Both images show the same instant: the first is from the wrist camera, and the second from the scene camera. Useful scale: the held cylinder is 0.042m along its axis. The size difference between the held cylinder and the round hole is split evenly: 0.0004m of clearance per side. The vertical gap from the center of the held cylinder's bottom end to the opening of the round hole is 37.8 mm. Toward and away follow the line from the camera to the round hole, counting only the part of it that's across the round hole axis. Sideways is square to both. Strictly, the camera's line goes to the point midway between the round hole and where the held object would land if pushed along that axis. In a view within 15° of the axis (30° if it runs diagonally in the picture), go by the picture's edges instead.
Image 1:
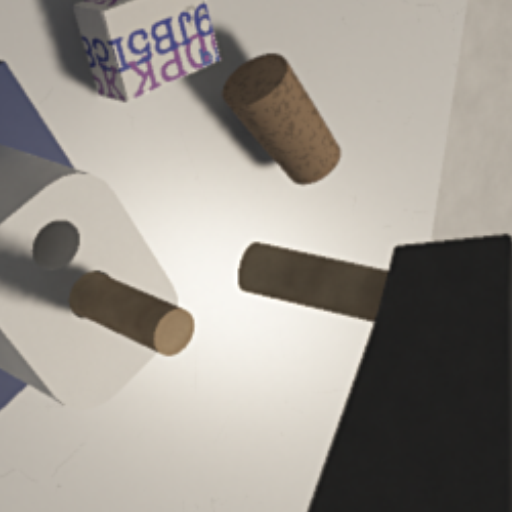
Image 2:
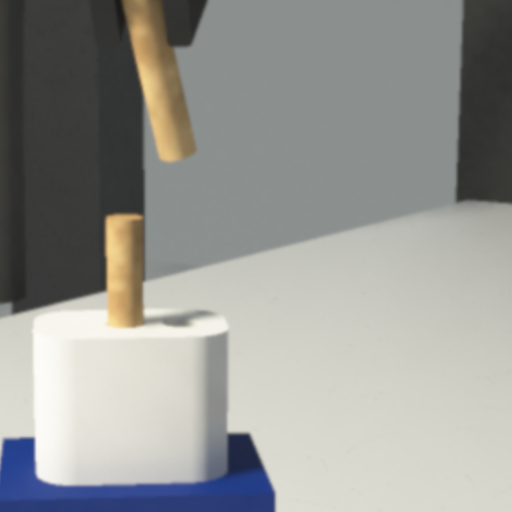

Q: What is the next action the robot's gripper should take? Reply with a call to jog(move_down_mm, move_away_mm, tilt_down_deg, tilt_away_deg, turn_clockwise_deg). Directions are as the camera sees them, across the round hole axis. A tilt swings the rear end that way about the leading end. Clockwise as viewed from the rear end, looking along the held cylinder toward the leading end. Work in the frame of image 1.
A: jog(7.7, -5.9, 7, -19, 0)
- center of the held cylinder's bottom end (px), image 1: (250, 266)
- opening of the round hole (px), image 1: (56, 244)
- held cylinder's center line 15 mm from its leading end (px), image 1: (341, 287)
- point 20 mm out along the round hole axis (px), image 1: (128, 274)
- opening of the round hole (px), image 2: (182, 323)
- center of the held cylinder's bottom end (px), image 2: (178, 153)
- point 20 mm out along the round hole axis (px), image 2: (182, 231)
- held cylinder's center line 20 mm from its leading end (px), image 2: (156, 61)
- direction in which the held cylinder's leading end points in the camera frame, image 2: [0.21, 0.86, 0.47]
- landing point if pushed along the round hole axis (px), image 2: (178, 333)
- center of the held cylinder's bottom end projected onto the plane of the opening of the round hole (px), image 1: (105, 213)
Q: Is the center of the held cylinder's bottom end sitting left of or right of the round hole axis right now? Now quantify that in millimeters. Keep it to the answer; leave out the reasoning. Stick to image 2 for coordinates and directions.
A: 1 mm left
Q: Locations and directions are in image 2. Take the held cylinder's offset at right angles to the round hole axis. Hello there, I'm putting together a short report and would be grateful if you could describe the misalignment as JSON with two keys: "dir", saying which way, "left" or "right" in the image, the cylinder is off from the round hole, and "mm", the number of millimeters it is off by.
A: {"dir": "left", "mm": 1}
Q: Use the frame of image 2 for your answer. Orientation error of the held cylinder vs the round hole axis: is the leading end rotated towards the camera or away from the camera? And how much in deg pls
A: 17° away
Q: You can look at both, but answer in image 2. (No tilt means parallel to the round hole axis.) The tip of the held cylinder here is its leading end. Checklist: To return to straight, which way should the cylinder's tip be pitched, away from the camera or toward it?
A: The tip should be pitched 17° toward the camera.
